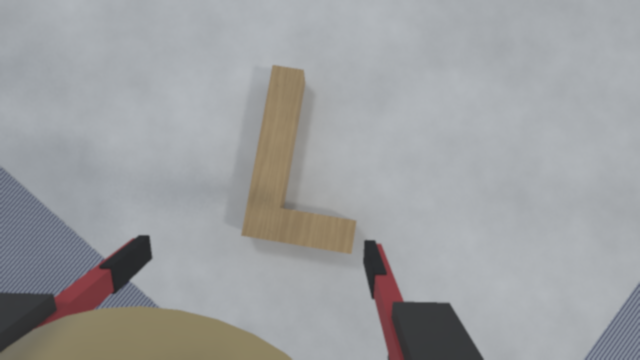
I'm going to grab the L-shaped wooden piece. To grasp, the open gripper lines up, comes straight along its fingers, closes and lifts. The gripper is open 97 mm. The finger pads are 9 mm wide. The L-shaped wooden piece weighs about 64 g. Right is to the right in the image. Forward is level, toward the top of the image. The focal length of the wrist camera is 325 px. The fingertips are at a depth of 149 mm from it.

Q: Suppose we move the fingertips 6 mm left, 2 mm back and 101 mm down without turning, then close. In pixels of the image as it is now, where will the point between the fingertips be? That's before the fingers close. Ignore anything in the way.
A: [275, 236]

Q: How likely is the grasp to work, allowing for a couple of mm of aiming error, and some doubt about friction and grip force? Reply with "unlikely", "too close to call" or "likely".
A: unlikely

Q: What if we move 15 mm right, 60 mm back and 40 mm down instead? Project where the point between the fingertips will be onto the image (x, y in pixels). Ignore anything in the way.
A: [296, 349]

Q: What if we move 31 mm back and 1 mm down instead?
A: [256, 318]

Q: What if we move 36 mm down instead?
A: [269, 241]

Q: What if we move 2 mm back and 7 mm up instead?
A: [254, 254]

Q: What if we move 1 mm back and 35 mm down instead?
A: [269, 243]

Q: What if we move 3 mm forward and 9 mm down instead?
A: [261, 240]

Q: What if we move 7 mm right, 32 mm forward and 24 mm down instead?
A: [279, 184]

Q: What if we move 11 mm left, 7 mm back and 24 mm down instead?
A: [244, 257]
